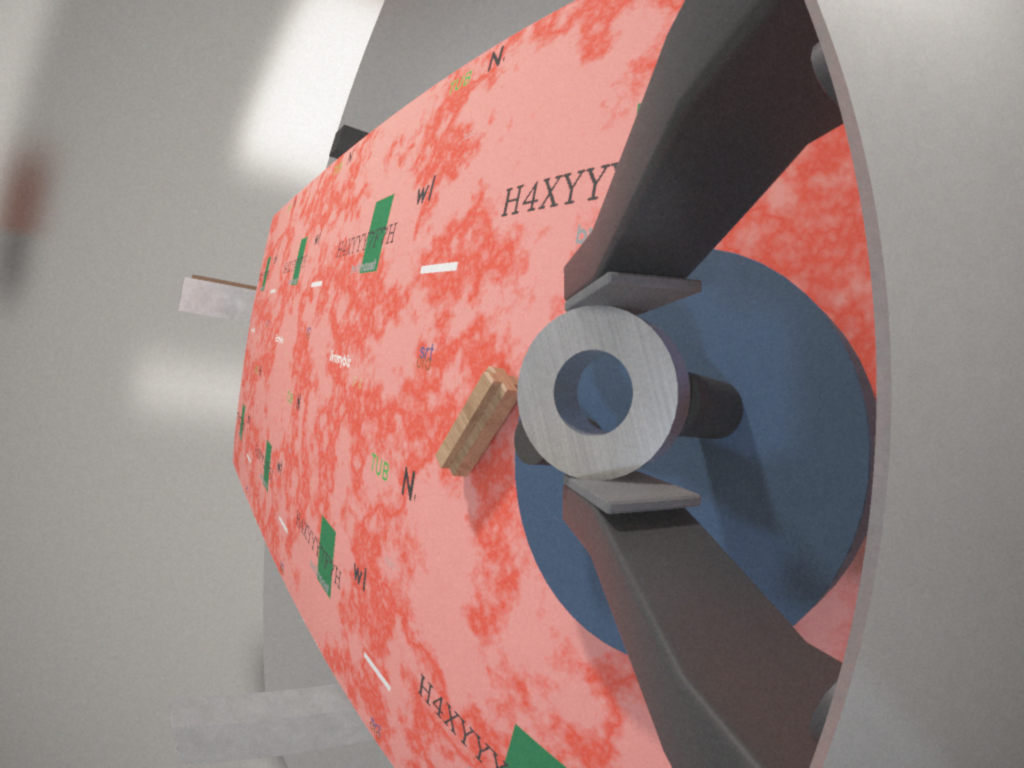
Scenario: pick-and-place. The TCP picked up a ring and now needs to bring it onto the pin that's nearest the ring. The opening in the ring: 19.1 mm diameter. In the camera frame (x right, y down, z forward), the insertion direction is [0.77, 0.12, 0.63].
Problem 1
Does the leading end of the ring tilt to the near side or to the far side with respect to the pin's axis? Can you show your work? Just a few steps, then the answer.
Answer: If it were straight, the ring would be seen about 39° from end-on
It's seen about 21° from end-on
Its tail end leans 39 - 21 = 18° to the near side, so its leading end points to the far side
So: far side
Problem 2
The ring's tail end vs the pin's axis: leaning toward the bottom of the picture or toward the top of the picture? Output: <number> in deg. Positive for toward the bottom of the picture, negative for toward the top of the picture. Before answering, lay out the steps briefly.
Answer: Leading end at (612, 392)
10 mm back along its center line: (596, 392)
If it were straight, that would be at (585, 388)
The difference has a component of 2.6 px toward the bottom of the picture
At about 4.42 px/mm, that's 2.6 / 4.42 = 0.6 mm
Its tail end leans asin(0.6 / 10) = 3° that way, so its leading end points toward the top of the picture
So: +3
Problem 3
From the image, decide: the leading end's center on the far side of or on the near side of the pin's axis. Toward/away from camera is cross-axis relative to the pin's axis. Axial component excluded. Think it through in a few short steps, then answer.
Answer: Leading end at (612, 392), pin at (670, 401)
Gap along the axis ≈ 9.5 mm
Pushed straight on, it lands at (635, 396)
Its miss has a component of 35.7 px to the far side
Scale that way ≈ 3.25 px/mm
Offset = 35.7 / 3.25 = 11.0 mm
So: far side
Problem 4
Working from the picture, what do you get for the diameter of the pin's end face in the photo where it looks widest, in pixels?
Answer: 67 px
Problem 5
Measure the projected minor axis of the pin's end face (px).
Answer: 56 px
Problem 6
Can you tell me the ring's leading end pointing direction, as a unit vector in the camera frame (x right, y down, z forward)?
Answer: [0.54, 0.02, 0.84]
